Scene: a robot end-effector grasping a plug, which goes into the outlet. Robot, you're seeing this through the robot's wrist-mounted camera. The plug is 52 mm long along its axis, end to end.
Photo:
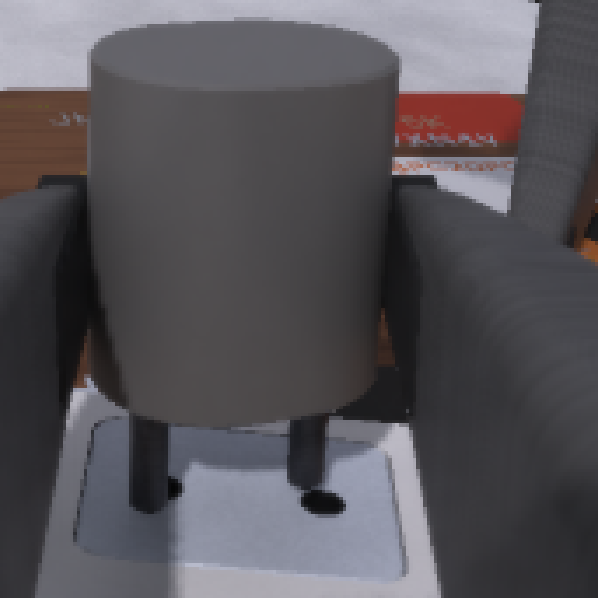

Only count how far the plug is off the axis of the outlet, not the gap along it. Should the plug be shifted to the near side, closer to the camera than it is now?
No

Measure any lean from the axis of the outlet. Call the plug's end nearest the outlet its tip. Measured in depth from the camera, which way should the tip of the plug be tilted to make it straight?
Away from the camera

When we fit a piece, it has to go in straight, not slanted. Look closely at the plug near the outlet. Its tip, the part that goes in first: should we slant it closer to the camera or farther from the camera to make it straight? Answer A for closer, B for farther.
B

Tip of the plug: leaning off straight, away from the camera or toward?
Toward

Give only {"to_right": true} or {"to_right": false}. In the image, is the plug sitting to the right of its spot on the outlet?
{"to_right": false}

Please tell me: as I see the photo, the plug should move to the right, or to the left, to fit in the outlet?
To the right

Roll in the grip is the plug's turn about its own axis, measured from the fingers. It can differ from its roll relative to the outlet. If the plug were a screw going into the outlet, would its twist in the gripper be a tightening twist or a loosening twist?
It would be a loosening twist of 19.6 degrees.

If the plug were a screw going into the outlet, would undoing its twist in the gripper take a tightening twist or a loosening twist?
It would take a tightening twist of 19.6 degrees.

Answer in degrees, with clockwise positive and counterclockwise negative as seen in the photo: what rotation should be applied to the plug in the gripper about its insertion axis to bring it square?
+19.6°

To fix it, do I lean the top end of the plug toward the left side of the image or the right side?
Right side

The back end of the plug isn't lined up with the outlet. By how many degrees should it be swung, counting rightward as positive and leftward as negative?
+4.6°

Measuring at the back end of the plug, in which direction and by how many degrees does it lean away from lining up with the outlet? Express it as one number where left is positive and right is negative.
+4.6°

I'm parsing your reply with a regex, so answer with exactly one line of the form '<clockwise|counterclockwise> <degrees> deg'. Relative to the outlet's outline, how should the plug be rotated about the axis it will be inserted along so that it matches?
clockwise 19.7 deg

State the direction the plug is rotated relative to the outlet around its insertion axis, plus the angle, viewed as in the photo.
counterclockwise, 19.7°

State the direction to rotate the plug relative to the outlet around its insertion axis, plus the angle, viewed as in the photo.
clockwise, 19.7°
